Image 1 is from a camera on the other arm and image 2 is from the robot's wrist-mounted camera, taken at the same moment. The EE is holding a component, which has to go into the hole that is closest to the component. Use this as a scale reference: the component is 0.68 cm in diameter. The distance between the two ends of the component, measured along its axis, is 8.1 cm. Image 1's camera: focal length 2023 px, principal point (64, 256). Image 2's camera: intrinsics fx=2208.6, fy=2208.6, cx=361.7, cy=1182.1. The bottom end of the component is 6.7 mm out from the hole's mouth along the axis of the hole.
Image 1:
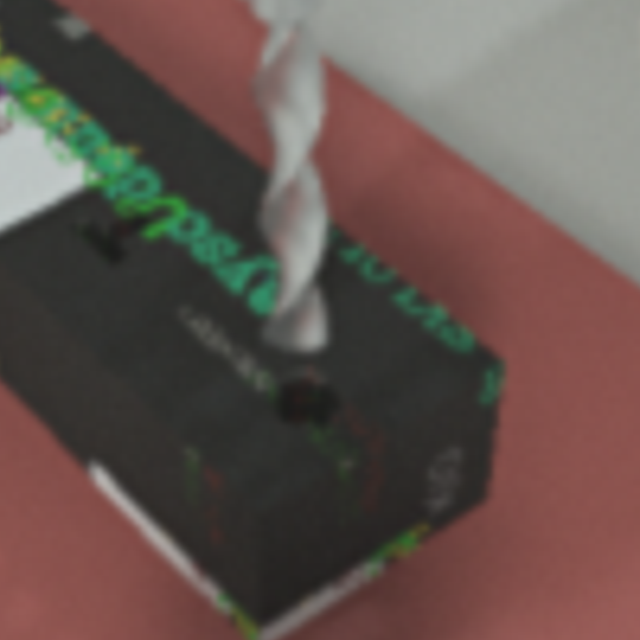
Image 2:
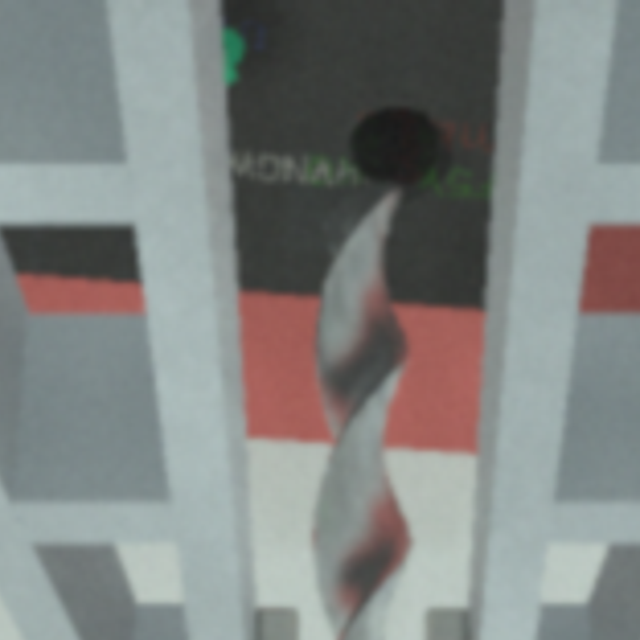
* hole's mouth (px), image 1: (305, 397)
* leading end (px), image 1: (294, 338)
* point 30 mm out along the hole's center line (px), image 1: (311, 190)
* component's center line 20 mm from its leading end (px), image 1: (291, 201)
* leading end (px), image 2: (362, 208)
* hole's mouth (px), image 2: (395, 154)
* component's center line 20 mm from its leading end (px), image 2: (362, 420)
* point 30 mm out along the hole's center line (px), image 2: (402, 456)
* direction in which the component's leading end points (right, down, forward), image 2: [0.00, -0.92, 0.40]
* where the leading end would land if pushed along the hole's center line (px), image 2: (361, 145)
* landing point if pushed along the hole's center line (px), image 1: (293, 381)

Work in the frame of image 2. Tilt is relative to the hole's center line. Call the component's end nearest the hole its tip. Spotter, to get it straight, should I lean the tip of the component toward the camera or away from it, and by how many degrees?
Away from the camera, 2°

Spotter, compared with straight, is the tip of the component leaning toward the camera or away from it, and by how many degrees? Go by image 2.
Toward the camera, 2°

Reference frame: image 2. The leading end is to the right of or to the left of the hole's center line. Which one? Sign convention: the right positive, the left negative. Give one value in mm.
-3

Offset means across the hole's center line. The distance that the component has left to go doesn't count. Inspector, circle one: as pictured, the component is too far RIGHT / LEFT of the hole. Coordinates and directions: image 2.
Left

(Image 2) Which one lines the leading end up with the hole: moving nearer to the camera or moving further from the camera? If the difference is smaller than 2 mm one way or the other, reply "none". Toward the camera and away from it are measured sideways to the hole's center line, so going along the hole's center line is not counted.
none
